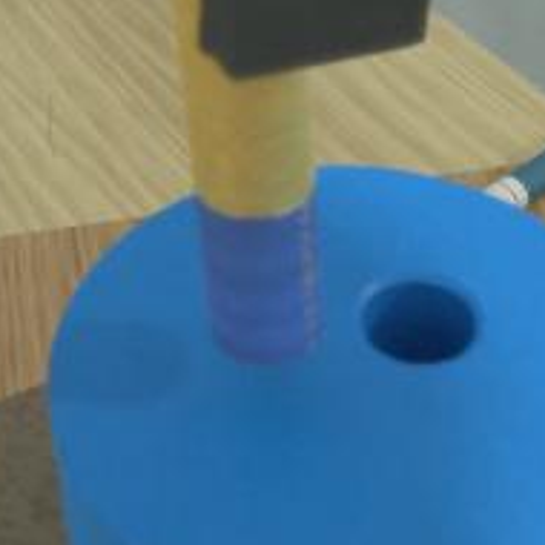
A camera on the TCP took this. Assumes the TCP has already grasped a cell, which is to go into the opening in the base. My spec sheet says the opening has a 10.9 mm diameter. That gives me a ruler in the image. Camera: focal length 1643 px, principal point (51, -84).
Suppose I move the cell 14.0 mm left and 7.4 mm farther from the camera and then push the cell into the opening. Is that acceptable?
Not yet. That move goes the wrong way. Shift the cell 14.0 mm right and 7.4 mm farther from the camera. Then guide it straight in.

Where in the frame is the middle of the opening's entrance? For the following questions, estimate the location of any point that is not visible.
(418, 316)

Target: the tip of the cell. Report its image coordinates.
(266, 326)

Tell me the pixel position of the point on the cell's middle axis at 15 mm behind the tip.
(256, 204)

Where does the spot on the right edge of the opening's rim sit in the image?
(476, 317)

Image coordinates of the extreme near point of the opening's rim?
(421, 359)

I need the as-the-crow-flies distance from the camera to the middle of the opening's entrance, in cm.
16.6 cm

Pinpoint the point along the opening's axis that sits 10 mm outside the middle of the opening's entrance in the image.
(419, 238)

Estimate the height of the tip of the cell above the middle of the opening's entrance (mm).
5.8

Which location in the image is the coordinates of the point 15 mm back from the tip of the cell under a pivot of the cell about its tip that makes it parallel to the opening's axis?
(260, 202)

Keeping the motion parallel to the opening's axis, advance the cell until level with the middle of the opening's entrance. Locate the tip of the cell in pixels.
(269, 371)

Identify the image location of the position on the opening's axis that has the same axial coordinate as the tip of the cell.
(418, 272)

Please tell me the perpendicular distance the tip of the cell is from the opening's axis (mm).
15.9
